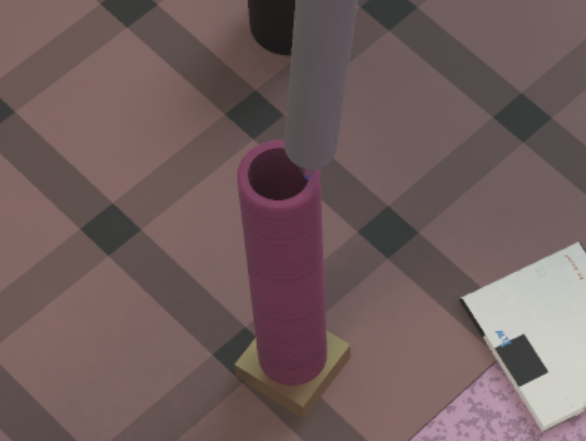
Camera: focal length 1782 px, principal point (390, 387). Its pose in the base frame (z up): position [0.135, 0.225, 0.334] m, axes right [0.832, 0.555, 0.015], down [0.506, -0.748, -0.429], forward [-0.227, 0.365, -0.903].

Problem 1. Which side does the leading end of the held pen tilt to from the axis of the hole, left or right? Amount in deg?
4° left

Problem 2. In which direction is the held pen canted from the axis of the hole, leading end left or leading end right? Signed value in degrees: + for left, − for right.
4

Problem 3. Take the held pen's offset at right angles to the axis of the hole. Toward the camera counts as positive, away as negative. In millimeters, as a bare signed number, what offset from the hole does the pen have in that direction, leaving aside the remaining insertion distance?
3.6

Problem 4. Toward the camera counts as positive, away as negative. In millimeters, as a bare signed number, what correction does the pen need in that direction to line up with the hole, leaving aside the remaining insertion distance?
-3.6

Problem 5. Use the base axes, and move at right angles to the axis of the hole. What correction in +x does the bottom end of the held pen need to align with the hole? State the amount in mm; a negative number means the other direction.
-5.7

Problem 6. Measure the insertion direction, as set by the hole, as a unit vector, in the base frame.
[0.00, 0.00, -1.00]

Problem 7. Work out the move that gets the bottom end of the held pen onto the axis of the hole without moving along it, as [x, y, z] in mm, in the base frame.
[-5.7, 0.1, 0.0]

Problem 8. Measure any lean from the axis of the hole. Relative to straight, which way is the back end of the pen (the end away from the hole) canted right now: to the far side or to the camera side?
Camera side

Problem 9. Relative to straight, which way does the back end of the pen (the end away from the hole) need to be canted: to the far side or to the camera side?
Far side
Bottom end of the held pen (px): (307, 176)
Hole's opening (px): (278, 174)
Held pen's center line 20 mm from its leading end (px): (314, 114)
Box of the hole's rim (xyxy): [247, 148, 309, 200]
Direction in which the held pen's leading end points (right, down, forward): [-0.09, 0.34, 0.94]

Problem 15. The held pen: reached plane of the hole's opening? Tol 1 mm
No
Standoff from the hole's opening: 4.3 mm
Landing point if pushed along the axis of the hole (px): (308, 191)
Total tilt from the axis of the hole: 7°
